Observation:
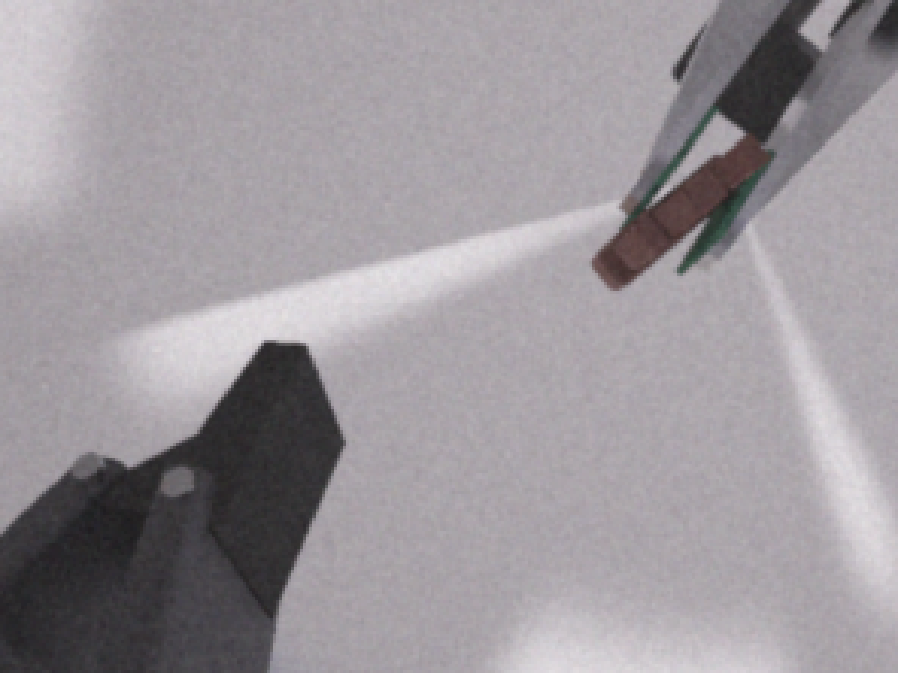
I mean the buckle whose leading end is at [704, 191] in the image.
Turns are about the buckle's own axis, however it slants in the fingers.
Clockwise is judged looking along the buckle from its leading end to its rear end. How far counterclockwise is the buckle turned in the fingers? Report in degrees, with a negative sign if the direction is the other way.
-14.0
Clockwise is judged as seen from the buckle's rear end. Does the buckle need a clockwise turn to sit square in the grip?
yes
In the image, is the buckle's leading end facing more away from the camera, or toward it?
toward
